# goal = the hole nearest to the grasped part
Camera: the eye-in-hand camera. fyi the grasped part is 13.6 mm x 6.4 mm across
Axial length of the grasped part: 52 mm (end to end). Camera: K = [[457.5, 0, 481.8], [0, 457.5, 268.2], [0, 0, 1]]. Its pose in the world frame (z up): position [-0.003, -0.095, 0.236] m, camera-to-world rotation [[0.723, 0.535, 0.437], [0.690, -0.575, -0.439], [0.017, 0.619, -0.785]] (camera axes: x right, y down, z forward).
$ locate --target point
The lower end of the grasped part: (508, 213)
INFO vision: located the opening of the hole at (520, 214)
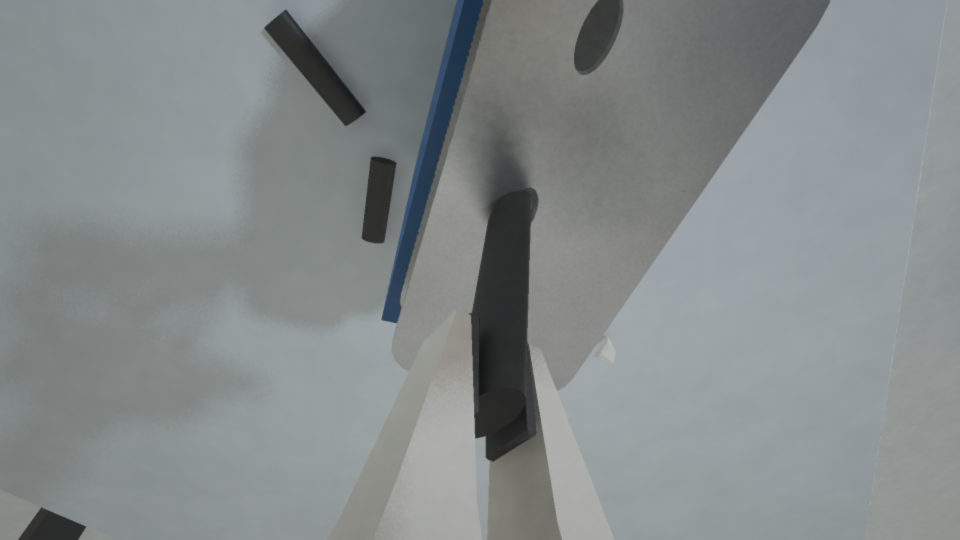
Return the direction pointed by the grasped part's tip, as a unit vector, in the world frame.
[0.10, 0.06, -0.99]
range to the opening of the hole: 10.4 cm
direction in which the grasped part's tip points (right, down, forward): [0.10, -0.59, 0.80]
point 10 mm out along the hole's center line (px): (524, 239)
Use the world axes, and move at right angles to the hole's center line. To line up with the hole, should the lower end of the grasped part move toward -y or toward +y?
+y
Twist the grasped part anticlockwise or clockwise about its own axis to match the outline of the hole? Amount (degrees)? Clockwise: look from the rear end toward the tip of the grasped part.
18° anticlockwise
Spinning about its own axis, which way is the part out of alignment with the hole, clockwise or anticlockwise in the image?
It's out clockwise.
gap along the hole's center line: 1.5 mm
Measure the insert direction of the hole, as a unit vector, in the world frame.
[0.00, 0.00, -1.00]
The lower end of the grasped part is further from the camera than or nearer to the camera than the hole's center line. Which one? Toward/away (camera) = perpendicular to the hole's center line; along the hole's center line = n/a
nearer
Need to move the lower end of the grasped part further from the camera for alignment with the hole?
yes
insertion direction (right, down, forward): [-0.02, -0.62, 0.79]
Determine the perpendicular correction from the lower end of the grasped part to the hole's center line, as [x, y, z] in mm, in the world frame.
[2.8, 1.0, 0.0]
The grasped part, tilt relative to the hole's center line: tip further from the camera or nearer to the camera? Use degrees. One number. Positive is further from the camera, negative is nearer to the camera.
3
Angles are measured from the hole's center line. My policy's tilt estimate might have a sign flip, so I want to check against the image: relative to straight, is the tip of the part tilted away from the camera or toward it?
The tip is tilted away from the camera.
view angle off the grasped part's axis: 30°
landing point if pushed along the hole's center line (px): (508, 209)
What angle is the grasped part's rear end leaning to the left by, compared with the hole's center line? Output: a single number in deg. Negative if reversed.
6
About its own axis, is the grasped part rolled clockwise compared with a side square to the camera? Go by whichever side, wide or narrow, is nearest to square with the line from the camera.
yes
